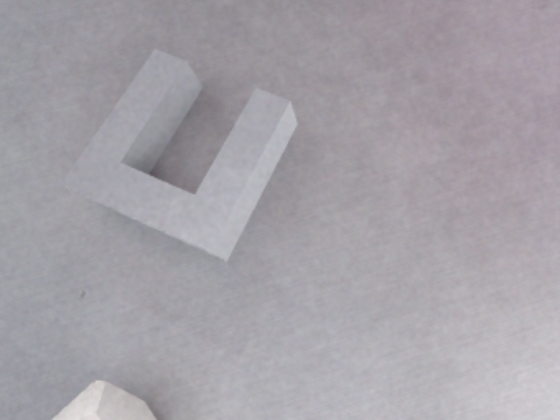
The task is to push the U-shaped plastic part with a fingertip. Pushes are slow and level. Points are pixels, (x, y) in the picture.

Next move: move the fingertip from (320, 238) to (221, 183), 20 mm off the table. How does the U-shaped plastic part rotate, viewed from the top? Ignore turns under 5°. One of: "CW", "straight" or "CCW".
straight
